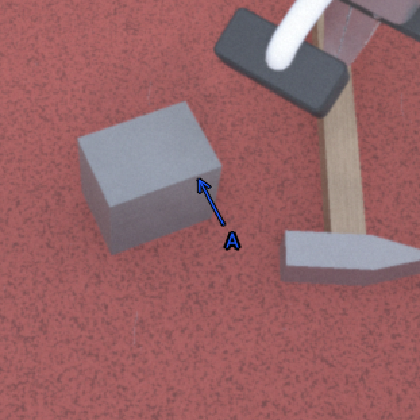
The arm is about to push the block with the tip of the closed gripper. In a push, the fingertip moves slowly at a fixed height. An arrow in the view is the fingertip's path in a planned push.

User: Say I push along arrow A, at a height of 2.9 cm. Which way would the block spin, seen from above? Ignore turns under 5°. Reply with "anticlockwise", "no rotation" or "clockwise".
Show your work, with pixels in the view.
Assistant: The push goes from [223, 224] to [199, 180].
In the view, it goes mostly up.
The center of mass is at [147, 179]. Projected to the push's height, it's at [147, 186].
The push's line passes right of the center of mass.
Pushing up, right of the center of mass, turns it counterclockwise.
Answer: anticlockwise
